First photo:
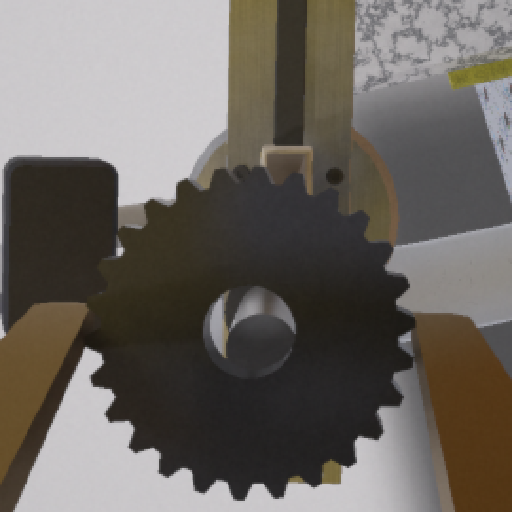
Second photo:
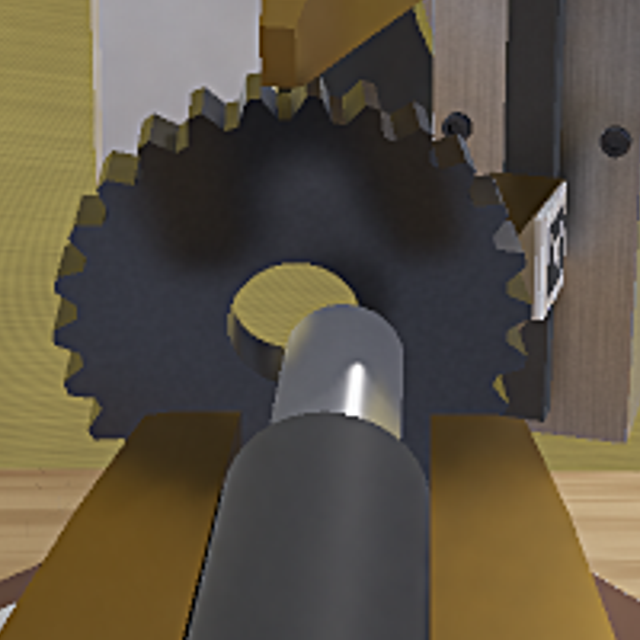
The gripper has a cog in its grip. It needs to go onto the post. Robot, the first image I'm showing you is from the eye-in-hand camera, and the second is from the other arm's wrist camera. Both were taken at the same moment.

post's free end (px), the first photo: (261, 349)
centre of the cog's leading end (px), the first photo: (254, 325)
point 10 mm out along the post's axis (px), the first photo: (258, 367)
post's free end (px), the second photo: (344, 359)
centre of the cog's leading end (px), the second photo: (295, 324)
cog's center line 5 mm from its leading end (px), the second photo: (294, 302)
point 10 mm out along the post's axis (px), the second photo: (349, 315)
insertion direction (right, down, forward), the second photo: [-0.01, 0.33, -0.95]
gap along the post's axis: 5 mm
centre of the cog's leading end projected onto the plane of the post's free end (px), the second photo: (290, 348)
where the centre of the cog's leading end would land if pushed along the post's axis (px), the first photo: (256, 317)

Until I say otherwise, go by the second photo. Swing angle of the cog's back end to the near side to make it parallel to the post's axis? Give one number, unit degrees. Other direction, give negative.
-1

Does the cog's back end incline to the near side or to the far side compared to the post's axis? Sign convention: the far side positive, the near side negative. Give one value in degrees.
-1

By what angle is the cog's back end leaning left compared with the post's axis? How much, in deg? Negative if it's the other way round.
6

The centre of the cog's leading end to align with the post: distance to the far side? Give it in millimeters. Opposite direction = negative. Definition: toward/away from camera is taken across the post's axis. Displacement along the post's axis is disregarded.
0

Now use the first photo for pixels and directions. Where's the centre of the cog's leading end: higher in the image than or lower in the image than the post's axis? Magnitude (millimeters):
higher, 5 mm

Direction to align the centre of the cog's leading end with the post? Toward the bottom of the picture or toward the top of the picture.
down

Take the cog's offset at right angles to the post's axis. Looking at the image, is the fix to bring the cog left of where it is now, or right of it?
The fix is to bring it right.
